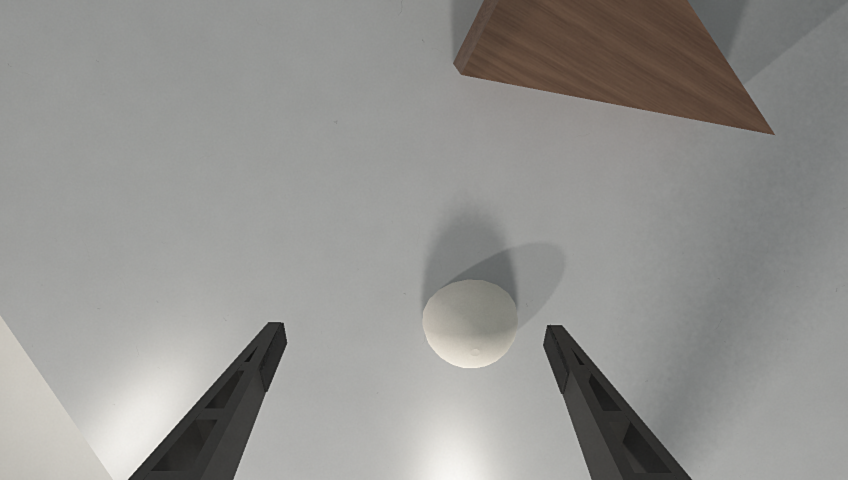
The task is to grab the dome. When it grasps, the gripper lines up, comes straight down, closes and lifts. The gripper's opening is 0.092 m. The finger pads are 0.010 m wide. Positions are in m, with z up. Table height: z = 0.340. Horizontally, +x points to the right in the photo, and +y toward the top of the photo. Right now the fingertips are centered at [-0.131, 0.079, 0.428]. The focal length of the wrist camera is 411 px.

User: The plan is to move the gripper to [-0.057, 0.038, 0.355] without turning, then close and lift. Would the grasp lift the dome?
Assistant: No.

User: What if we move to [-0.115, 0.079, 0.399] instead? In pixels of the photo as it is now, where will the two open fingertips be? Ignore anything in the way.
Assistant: [343, 285] and [563, 287]

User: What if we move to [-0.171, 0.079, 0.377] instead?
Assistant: [230, 258] and [429, 261]

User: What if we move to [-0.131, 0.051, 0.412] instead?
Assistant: [306, 358] and [525, 360]

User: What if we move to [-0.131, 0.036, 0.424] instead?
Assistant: [305, 406] and [527, 408]

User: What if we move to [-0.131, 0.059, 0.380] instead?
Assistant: [321, 297] and [512, 299]

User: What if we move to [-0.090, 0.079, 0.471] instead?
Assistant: [396, 442] and [744, 443]

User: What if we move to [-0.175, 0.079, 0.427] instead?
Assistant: [161, 331] and [420, 333]
